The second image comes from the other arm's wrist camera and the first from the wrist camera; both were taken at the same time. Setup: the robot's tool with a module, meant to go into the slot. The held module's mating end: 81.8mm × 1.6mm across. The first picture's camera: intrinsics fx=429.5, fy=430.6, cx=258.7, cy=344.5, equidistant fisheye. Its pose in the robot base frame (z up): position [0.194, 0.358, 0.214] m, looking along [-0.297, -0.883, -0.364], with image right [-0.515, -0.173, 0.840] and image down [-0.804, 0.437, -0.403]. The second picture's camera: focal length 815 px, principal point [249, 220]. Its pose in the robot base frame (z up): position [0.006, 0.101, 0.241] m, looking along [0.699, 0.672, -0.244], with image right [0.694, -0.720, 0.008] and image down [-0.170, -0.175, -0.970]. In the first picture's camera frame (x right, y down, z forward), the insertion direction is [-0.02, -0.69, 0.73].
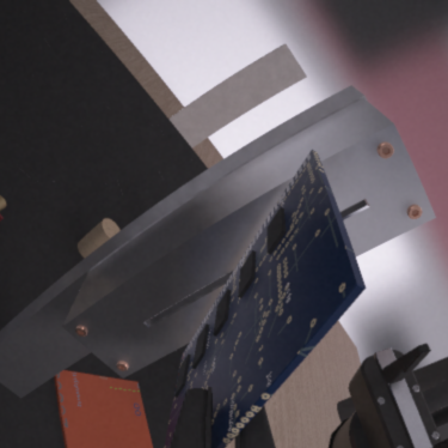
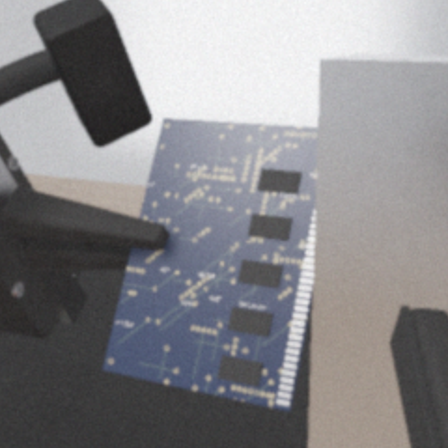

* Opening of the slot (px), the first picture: [245, 267]
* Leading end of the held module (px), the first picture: [238, 268]
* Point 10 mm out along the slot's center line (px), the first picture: [245, 286]
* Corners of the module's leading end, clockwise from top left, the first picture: [307, 154], [313, 158], [188, 354], [183, 352]
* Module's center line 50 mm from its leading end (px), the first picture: [226, 399]
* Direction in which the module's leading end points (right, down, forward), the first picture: [0.01, -0.67, 0.74]
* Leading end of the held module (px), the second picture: [318, 265]
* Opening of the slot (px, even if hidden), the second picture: [330, 271]
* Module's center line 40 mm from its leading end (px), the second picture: [194, 248]
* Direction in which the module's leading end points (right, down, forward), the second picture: [0.90, 0.11, -0.42]
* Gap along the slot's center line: 5 mm
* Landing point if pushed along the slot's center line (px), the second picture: [335, 267]
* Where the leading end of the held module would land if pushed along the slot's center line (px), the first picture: [238, 259]
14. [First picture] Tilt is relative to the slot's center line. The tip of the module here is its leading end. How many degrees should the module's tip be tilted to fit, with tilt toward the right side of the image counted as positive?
-1.6°
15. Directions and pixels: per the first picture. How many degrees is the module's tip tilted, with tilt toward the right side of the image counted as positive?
1.6°
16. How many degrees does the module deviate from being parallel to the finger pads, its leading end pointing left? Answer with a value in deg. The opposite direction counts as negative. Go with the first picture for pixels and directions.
-3.1
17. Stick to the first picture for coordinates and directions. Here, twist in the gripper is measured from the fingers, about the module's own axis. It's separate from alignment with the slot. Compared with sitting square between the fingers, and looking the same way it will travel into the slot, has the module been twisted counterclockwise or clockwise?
clockwise
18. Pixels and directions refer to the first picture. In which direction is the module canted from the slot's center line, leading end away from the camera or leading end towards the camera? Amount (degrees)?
Away, 1.4°
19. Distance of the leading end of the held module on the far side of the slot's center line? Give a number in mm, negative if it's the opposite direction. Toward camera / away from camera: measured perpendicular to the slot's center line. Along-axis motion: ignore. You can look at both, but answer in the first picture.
-3
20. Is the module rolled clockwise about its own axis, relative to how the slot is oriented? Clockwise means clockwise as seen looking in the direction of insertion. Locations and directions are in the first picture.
No
